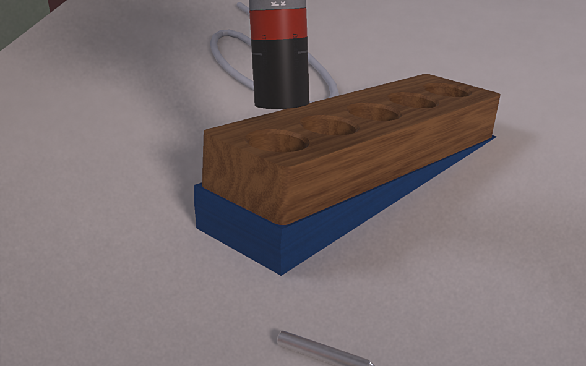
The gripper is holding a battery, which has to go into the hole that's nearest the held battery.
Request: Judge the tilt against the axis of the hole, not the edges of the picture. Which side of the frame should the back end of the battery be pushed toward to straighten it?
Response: Right
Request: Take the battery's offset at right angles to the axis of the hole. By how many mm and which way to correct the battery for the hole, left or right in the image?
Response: 0.9 mm left
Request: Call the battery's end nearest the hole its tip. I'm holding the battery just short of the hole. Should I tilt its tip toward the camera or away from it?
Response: Away from the camera.
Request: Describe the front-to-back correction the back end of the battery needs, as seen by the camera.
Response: Leaning toward the camera
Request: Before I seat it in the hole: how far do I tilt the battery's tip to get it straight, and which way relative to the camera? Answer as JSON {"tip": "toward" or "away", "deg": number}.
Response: {"tip": "away", "deg": 9}
